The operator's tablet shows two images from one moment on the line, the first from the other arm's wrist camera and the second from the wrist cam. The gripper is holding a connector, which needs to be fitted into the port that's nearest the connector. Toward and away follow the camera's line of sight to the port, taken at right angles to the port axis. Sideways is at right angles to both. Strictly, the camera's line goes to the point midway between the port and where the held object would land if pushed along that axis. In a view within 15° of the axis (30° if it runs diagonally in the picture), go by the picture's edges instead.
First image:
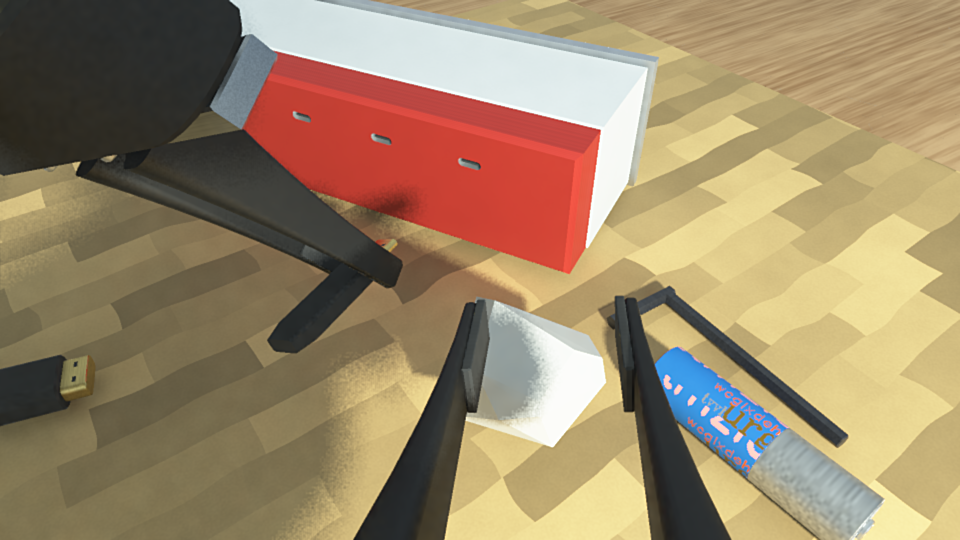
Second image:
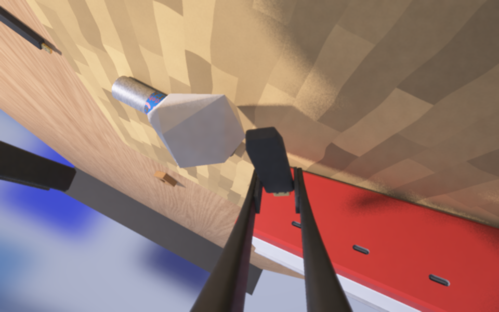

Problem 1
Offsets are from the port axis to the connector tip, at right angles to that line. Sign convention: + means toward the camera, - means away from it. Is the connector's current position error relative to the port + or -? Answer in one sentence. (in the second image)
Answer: The error is +.
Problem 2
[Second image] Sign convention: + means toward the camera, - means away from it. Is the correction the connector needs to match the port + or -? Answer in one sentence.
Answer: The correction is -.
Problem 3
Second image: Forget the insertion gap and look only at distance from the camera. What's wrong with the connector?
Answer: Too close to the camera.
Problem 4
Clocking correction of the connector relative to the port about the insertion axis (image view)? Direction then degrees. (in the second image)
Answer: CW 24.3 deg
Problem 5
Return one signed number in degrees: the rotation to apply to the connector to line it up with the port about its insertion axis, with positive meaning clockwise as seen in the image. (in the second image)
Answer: 24.3
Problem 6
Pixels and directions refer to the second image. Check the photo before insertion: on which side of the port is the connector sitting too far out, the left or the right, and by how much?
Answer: The left, 2.2 mm
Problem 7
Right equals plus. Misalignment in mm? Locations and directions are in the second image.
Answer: -2.2 mm
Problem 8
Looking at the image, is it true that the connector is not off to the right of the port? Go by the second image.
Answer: Yes
